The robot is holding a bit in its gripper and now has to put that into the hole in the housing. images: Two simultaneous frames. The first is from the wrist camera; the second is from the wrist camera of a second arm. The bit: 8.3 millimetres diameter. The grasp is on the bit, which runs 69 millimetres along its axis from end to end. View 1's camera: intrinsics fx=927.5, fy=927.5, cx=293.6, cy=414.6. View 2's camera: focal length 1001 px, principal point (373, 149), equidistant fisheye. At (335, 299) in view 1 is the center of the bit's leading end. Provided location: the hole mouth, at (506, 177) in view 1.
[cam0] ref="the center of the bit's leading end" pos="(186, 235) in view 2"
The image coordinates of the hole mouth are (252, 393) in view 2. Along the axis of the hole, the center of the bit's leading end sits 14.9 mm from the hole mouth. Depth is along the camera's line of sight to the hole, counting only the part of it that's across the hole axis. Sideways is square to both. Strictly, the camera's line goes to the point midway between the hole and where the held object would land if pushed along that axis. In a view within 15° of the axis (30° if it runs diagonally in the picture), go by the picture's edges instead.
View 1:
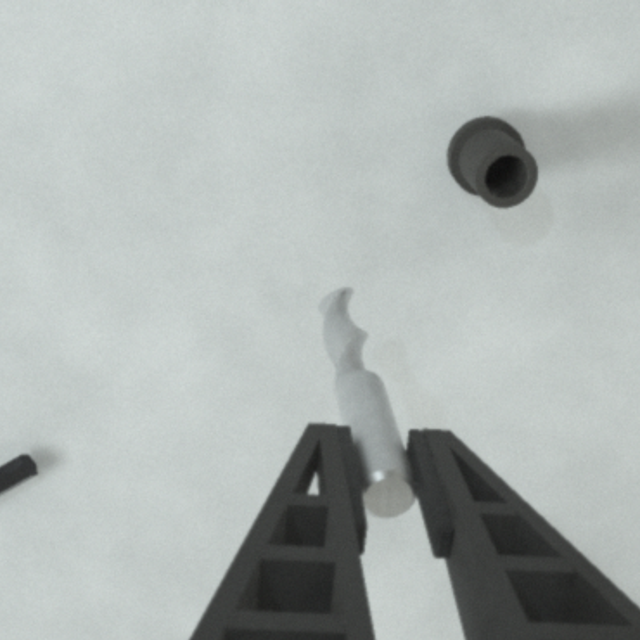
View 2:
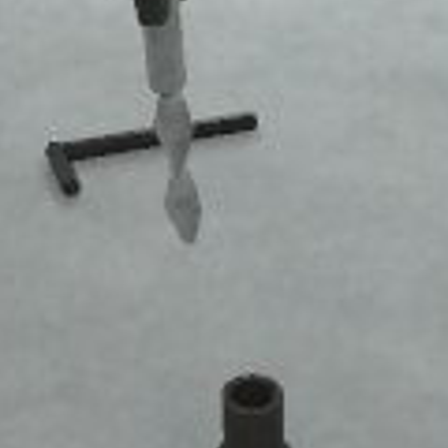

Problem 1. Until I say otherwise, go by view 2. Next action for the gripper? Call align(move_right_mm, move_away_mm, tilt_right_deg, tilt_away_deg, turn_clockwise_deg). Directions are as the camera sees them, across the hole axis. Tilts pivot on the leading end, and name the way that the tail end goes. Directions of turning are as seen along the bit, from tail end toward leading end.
align(13.0, -39.7, 4, 2, 0)
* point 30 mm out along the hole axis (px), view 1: (545, 214)
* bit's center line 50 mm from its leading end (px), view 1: (369, 426)
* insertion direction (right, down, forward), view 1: [-0.02, -0.45, 0.89]
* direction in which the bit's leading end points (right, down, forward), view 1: [-0.07, -0.50, 0.86]
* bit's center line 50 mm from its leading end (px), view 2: (163, 36)
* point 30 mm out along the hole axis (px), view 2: (249, 276)
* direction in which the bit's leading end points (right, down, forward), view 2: [0.01, 0.87, 0.49]
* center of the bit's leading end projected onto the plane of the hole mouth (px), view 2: (189, 288)
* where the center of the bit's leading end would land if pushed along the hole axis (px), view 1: (331, 276)
